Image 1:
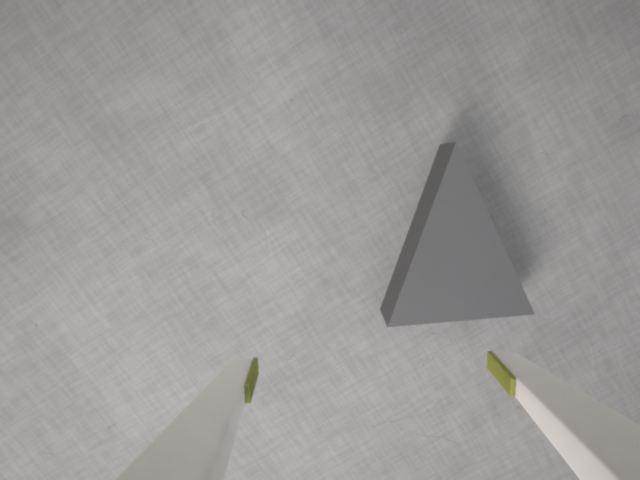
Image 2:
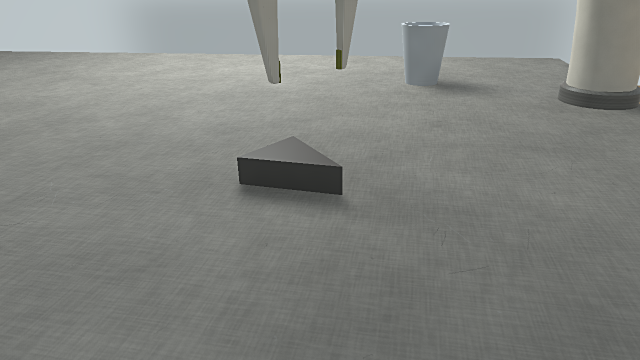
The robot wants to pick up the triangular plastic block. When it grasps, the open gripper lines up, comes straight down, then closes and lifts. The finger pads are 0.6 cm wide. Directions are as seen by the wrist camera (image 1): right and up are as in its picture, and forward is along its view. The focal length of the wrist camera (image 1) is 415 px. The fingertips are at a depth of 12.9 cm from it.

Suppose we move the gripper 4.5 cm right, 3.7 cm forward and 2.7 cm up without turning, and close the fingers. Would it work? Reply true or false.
false

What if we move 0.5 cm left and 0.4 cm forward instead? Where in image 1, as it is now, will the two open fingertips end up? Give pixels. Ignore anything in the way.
[245, 360] and [466, 354]

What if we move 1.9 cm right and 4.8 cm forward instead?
[320, 331] and [486, 326]

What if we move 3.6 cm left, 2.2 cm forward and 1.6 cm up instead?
[169, 302] and [364, 297]

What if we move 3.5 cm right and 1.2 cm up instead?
[371, 328] and [599, 321]

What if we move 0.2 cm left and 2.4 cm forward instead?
[263, 345] and [455, 340]

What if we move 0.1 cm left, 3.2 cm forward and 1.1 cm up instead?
[269, 312] and [451, 307]

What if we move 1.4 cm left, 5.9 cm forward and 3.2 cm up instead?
[246, 255] and [402, 251]

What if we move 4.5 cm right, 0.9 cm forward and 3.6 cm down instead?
[398, 466] and [612, 460]
